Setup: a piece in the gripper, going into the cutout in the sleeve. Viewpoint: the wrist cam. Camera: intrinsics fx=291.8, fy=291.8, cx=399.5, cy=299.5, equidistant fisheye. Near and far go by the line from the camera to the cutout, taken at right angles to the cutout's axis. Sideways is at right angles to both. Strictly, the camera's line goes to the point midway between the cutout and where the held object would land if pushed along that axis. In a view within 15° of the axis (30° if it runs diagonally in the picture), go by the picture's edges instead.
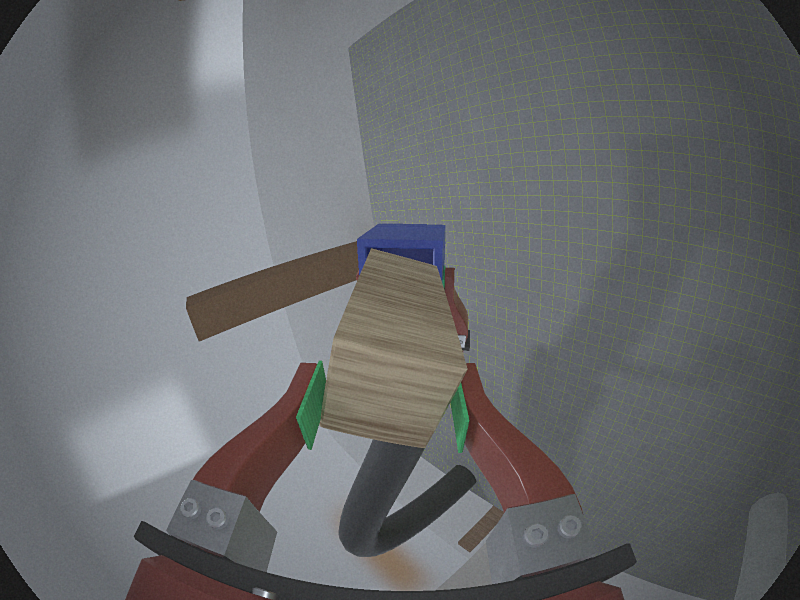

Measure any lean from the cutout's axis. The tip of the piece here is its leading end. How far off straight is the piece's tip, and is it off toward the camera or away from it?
4°, away from the camera
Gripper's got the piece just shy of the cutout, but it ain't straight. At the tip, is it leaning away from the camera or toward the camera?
Away
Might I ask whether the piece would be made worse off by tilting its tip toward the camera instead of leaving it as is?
No
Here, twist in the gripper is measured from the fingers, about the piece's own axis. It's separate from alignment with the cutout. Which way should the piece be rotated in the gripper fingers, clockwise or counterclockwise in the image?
Counterclockwise
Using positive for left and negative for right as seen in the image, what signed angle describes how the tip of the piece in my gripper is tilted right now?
8°
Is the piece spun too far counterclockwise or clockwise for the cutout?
Clockwise
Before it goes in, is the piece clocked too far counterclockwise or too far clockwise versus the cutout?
clockwise
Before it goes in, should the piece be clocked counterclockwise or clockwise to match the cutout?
counterclockwise
